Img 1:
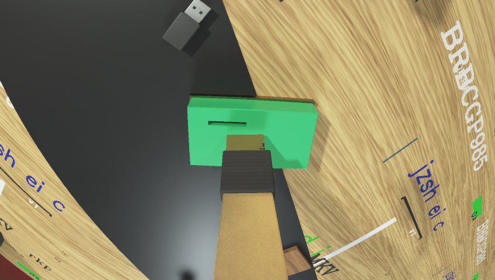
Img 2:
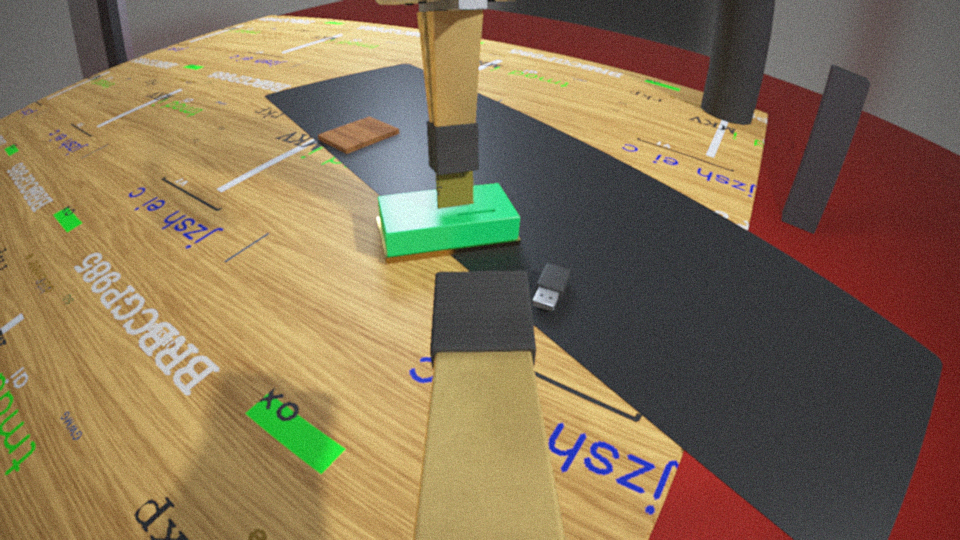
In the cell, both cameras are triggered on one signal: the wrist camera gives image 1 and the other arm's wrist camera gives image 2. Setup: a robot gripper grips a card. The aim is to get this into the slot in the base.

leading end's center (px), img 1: (245, 135)
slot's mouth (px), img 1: (227, 123)
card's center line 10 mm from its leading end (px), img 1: (245, 145)
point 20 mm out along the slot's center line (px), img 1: (225, 138)
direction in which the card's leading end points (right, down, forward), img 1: [-0.02, -0.65, 0.76]
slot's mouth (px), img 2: (476, 212)
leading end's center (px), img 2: (455, 205)
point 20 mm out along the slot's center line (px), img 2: (477, 185)
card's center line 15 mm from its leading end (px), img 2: (454, 183)
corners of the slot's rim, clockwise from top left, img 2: (456, 213), (494, 209), (495, 211), (457, 216)
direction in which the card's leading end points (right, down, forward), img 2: [0.01, 0.88, 0.47]
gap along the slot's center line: 2.4 mm
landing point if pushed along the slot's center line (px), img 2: (455, 209)
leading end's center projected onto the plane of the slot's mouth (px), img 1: (245, 133)
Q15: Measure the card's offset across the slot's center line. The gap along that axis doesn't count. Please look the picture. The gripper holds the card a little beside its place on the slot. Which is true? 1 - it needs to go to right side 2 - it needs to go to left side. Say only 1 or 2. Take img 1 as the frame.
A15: 2
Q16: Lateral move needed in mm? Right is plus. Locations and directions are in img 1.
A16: -11.9 mm
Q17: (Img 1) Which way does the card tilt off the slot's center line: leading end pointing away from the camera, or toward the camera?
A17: toward
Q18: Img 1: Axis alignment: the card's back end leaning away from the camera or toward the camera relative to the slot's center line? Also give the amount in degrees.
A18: 10.3° away
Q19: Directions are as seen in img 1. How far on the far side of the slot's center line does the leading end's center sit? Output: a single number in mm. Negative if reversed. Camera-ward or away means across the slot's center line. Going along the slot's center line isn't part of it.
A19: 7.0
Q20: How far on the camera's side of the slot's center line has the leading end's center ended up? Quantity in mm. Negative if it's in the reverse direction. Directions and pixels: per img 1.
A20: -7.0
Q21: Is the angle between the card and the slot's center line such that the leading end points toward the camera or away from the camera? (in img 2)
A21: toward
